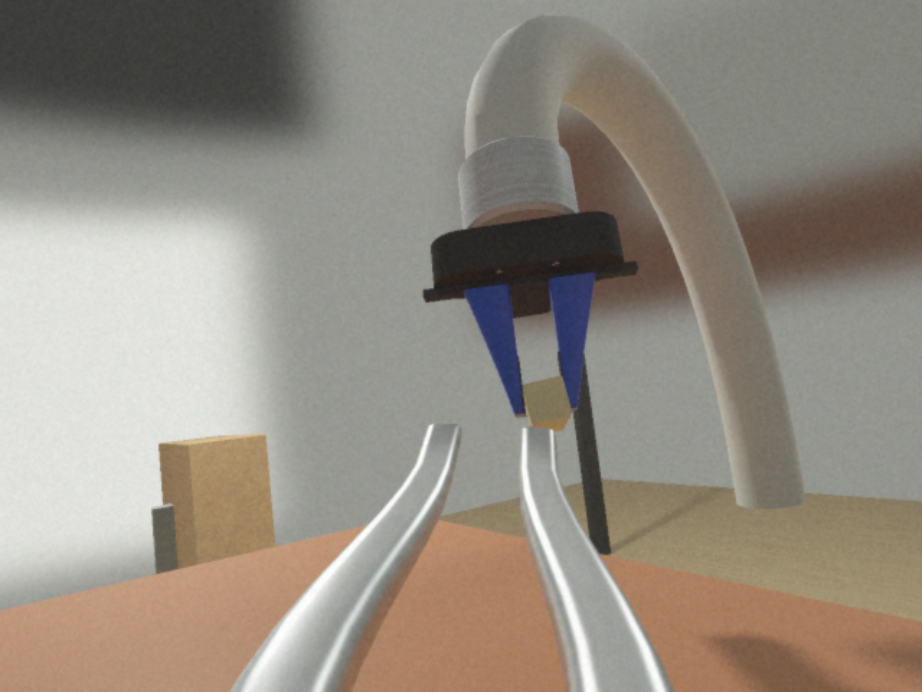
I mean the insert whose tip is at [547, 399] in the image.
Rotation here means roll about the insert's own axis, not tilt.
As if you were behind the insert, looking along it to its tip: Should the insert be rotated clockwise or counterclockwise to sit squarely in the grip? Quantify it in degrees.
Counterclockwise, 7 degrees
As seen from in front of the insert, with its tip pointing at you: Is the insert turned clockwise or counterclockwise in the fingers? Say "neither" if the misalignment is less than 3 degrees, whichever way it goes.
Counterclockwise
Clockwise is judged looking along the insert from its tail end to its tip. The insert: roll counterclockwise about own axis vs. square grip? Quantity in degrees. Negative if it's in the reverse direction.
-7
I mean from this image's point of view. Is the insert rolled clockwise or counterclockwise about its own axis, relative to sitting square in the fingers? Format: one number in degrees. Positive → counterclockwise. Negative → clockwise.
7
